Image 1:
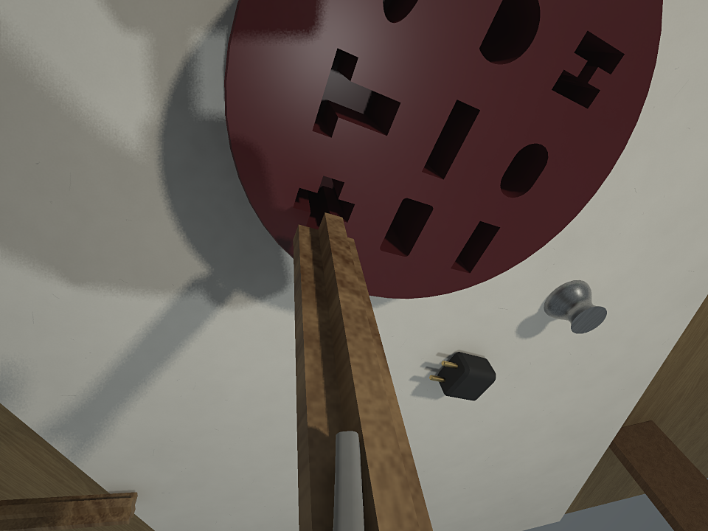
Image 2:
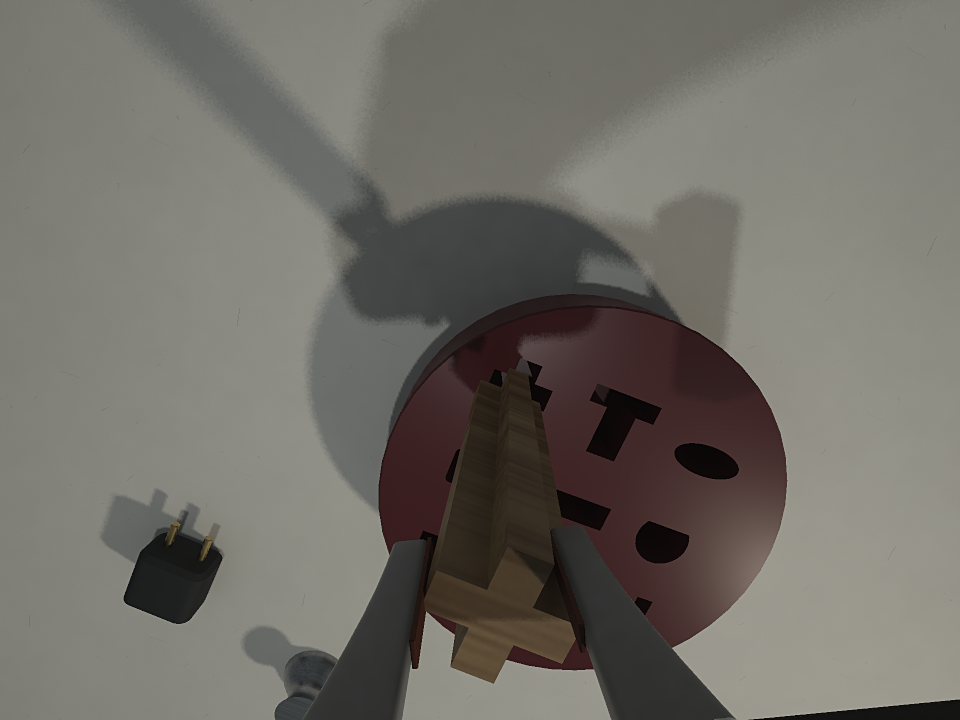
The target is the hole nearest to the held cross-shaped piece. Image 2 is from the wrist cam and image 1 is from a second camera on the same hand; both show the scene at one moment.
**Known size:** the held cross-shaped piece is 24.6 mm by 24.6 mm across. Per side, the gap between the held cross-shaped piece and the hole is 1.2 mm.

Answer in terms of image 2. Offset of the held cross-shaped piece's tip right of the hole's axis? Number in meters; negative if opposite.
-0.0058
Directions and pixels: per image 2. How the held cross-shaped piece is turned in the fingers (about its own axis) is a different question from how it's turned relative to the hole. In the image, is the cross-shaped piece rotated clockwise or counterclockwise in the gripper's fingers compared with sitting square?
clockwise
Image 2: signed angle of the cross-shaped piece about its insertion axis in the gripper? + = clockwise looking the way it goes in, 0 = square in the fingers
+26°
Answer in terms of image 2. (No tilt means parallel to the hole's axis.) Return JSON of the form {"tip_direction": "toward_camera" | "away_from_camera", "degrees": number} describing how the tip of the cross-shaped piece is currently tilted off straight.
{"tip_direction": "away_from_camera", "degrees": 2}
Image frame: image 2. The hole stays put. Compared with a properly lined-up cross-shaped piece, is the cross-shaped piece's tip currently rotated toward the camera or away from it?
The tip is rotated 2° away from the camera.
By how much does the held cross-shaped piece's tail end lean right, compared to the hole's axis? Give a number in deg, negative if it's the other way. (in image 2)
-3
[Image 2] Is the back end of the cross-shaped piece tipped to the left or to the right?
left
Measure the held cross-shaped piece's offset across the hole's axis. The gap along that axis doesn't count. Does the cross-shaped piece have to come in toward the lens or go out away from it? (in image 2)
out
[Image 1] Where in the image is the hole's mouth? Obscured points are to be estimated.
(324, 205)
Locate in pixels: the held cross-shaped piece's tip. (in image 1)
(323, 239)
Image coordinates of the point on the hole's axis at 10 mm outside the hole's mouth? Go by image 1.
(326, 215)
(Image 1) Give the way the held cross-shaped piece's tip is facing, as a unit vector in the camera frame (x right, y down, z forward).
[-0.15, -0.61, 0.78]
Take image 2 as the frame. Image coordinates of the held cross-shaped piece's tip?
(506, 400)
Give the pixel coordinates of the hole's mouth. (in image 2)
(519, 390)
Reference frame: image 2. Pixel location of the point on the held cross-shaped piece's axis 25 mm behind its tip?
(505, 423)
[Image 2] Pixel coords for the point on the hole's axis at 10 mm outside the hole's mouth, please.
(521, 398)
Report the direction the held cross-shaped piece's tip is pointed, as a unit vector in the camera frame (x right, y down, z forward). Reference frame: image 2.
[0.06, -0.23, 0.97]
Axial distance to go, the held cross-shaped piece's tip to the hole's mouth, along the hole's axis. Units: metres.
0.0195 m
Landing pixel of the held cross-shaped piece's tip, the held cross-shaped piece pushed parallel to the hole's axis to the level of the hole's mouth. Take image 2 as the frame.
(504, 385)
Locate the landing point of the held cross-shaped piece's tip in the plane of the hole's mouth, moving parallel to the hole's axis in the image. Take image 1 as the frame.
(319, 218)
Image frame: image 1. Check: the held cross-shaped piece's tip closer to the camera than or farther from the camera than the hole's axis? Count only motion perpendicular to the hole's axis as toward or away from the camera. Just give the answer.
Farther
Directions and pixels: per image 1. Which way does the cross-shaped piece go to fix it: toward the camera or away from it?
Toward the camera, 6.0 mm.
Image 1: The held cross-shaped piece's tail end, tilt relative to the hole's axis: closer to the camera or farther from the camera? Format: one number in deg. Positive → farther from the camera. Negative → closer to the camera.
+3
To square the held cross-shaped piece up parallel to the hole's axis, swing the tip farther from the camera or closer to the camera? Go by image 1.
Farther
